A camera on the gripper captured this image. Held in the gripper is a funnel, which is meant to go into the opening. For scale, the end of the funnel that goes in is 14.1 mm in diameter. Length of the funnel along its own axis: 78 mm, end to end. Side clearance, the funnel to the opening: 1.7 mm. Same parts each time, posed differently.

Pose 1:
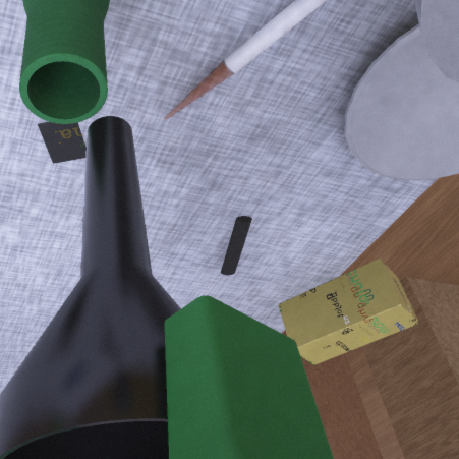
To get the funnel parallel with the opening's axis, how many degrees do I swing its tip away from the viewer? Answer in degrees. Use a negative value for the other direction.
0.0
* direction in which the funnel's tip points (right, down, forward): [-0.08, -0.71, 0.70]

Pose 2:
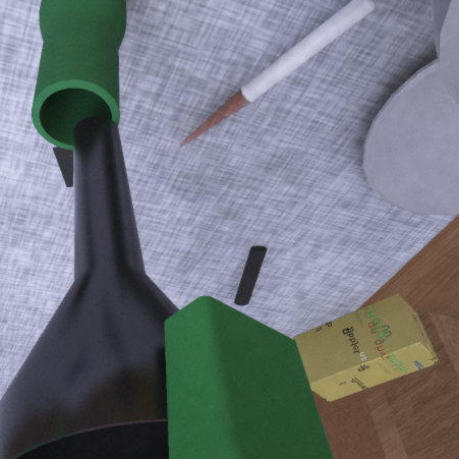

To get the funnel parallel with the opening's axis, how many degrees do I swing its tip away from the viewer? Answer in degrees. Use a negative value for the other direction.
+2.3
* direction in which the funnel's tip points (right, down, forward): [-0.12, -0.71, 0.69]

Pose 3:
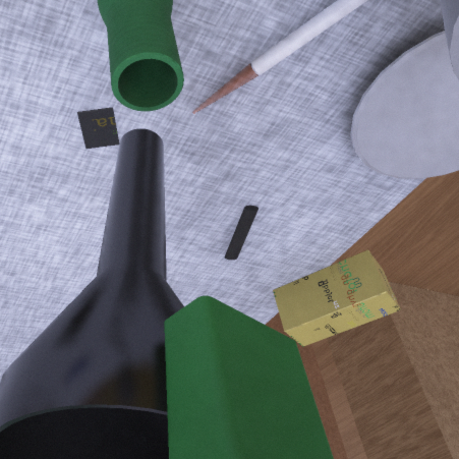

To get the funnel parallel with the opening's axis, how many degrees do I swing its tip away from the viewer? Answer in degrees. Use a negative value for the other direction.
-5.4
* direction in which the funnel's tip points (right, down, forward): [0.04, -0.66, 0.75]

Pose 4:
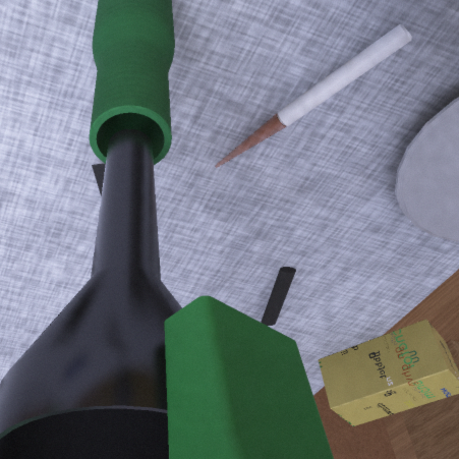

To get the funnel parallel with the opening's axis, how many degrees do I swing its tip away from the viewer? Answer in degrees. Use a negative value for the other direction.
0.0
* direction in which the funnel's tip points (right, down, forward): [0.00, -0.66, 0.75]

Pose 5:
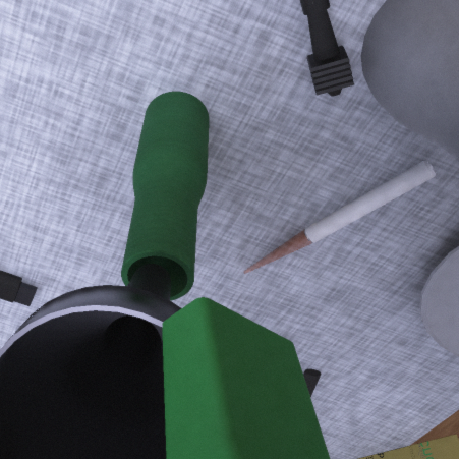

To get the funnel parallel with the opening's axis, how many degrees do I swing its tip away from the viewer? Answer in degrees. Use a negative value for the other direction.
-30.2
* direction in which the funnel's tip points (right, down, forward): [0.10, -0.10, 0.99]

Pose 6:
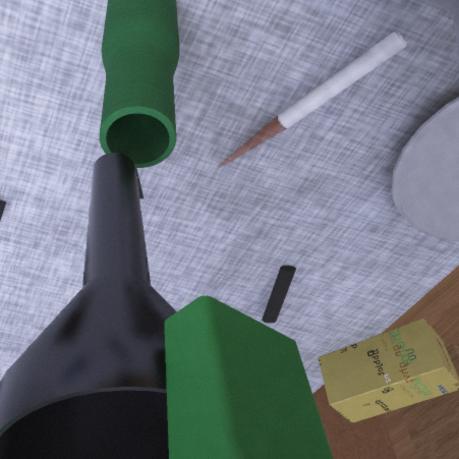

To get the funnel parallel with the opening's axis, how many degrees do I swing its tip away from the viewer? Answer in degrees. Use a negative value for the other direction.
-5.9
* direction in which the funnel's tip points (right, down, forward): [-0.06, -0.57, 0.82]
